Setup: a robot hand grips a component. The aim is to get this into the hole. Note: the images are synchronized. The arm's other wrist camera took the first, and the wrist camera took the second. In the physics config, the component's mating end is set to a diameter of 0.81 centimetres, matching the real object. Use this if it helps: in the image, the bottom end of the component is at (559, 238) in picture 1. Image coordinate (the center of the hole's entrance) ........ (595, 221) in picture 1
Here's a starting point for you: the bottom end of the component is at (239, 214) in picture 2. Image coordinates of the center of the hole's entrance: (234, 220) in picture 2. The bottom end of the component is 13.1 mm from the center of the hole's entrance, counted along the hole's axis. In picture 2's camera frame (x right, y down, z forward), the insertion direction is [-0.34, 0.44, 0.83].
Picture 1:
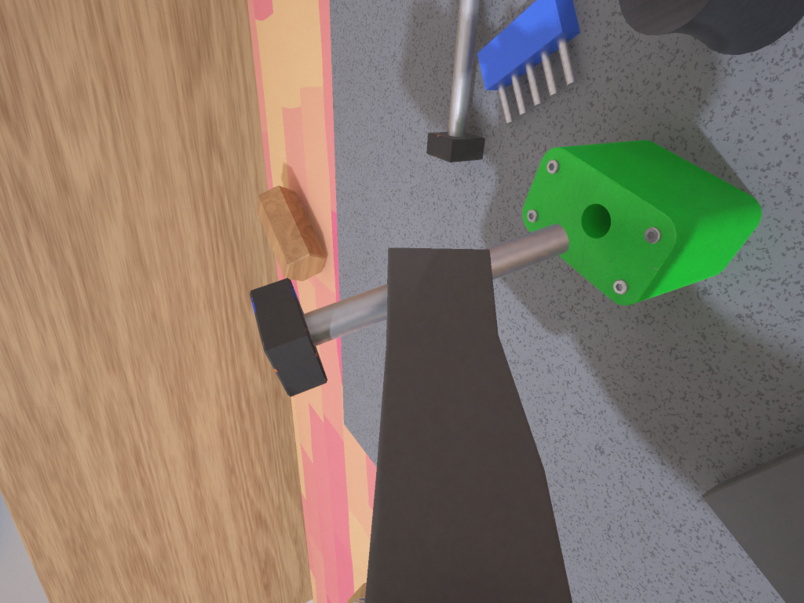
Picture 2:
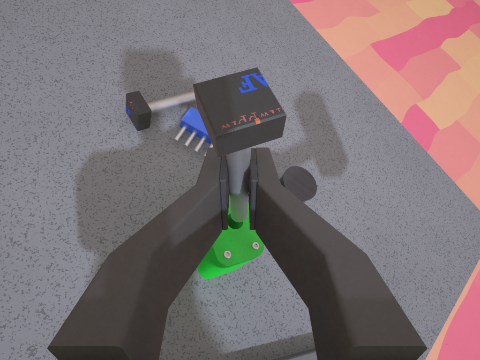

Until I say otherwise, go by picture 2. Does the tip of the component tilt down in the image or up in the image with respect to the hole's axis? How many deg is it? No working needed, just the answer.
Down, 1°
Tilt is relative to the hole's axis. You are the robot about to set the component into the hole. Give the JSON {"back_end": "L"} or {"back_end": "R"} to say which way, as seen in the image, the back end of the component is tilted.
{"back_end": "L"}
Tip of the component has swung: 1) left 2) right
2
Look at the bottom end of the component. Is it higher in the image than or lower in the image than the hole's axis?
Lower
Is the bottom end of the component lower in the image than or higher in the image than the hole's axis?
Lower
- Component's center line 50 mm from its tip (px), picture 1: (378, 304)
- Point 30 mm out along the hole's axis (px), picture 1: (513, 237)
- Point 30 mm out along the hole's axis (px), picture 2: (256, 198)
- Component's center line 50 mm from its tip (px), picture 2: (238, 157)
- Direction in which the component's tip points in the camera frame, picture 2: [0.00, 0.49, 0.87]
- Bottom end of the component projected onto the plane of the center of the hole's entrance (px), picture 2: (230, 223)
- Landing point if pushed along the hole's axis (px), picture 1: (592, 231)
